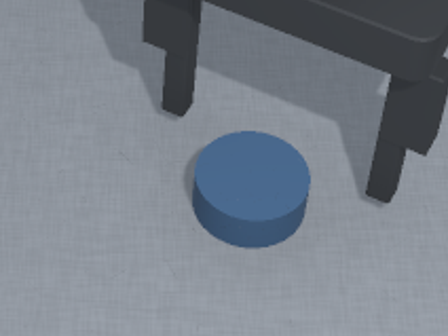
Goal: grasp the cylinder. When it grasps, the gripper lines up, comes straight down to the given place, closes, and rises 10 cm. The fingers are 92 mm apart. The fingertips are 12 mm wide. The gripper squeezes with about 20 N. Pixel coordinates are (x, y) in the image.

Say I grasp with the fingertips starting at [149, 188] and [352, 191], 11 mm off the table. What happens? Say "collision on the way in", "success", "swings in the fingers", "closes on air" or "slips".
success
